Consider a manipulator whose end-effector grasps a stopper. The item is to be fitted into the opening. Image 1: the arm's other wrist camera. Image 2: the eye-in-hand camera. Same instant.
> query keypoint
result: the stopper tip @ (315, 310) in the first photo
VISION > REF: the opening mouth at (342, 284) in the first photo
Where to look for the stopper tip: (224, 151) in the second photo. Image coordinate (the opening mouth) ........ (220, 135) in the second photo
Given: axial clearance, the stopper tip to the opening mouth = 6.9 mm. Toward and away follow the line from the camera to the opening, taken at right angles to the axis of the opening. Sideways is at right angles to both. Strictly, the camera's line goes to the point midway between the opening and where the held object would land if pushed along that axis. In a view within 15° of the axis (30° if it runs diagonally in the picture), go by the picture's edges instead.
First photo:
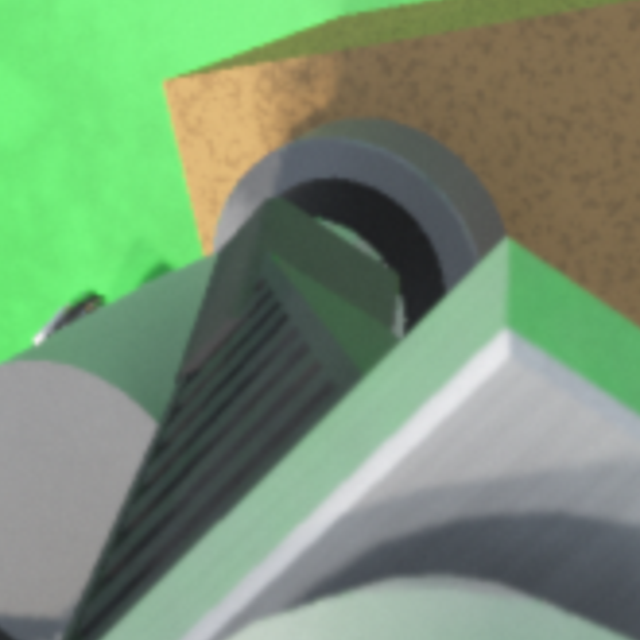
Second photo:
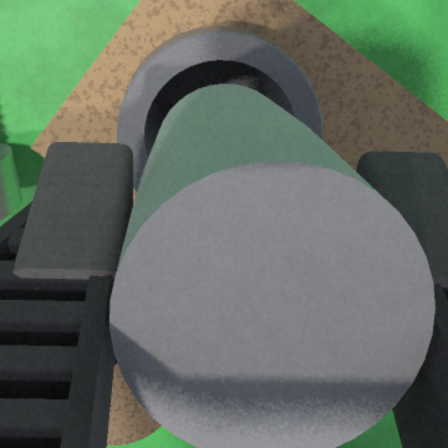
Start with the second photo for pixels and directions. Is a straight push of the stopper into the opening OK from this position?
Yes. It's lined up and straight, so slide it straight in.
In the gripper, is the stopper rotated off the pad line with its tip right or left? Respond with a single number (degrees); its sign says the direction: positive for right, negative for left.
0
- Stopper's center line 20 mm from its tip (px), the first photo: (210, 396)
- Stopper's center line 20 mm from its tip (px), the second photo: (241, 207)
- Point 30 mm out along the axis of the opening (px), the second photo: (245, 217)
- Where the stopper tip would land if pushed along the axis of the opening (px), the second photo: (220, 137)
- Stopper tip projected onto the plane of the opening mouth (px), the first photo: (344, 286)
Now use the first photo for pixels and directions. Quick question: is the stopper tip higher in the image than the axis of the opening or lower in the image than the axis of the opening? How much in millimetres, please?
0 mm
